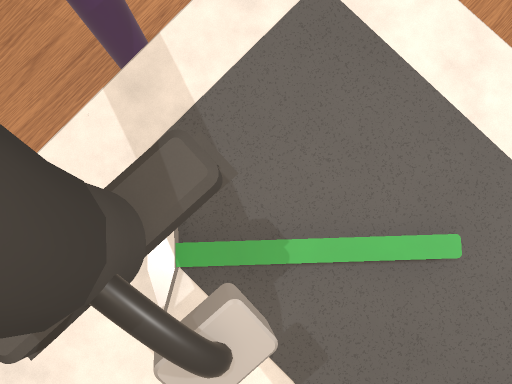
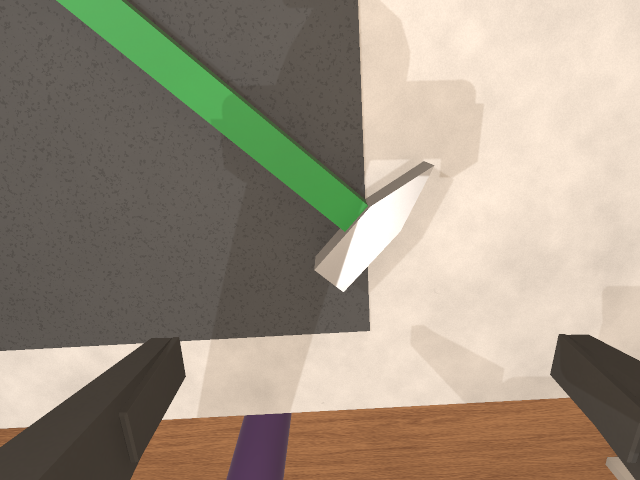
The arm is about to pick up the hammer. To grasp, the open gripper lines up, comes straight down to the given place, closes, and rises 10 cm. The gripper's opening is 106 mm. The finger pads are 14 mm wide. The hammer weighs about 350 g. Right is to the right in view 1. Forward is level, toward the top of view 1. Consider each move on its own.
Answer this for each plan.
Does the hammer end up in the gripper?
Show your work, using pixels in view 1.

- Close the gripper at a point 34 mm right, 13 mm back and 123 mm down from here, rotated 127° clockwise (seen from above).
Open fingertips: [208, 197] and [218, 319]
Their height above the table: 13 mm
Way in: clear.
The fingers overlap it by 5 mm from their tips.
Width at the pads: 21 mm
Once gripped, the pads press on it head-on.
Weight: about 350 g
Center of mass: [187, 251], 23 mm horizontally from the middle of where it's gripped
The pads can hold that.
Answer: Yes.

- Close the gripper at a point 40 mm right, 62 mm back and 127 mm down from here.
Open fingertips: [175, 355] and [265, 272]
Their height above the table: 10 mm
Way in: a finger hits the hammer at [264, 264].
Answer: No.
